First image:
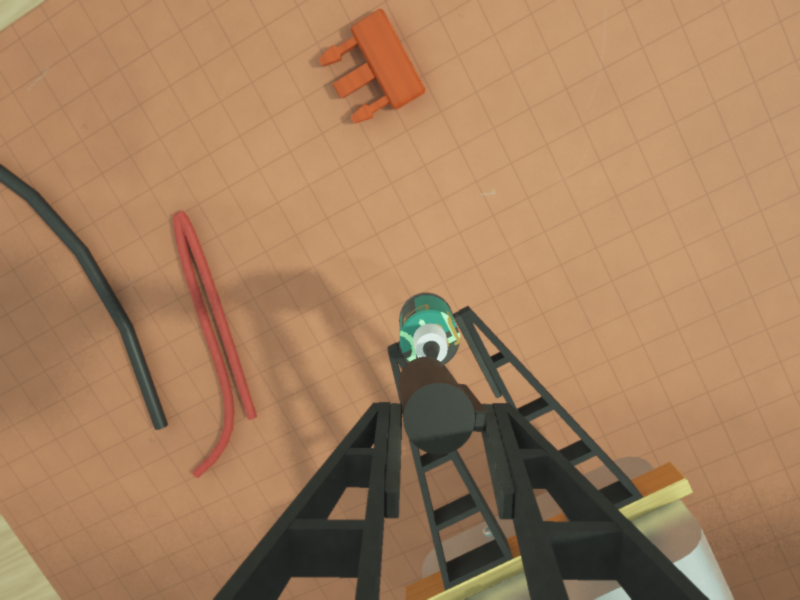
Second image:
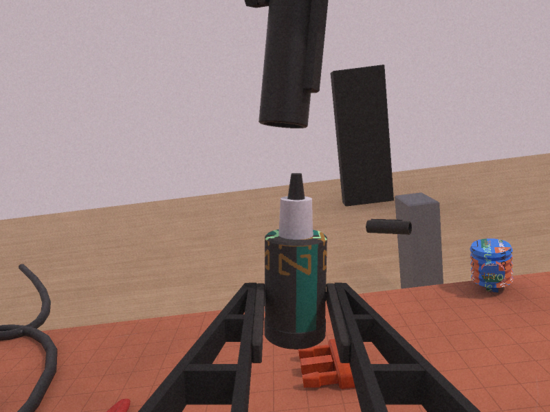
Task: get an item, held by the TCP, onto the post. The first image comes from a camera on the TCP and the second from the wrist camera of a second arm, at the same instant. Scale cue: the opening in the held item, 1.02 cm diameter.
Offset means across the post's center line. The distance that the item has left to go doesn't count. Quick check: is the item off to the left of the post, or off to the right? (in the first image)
It's off to the left.

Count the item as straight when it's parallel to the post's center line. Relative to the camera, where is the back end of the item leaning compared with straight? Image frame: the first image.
Toward the camera

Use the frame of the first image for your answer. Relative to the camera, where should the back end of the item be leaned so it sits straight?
Away from the camera

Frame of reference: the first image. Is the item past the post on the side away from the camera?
Yes

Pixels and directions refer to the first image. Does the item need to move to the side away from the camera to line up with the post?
No

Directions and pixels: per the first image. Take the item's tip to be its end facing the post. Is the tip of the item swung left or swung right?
It's swung left.
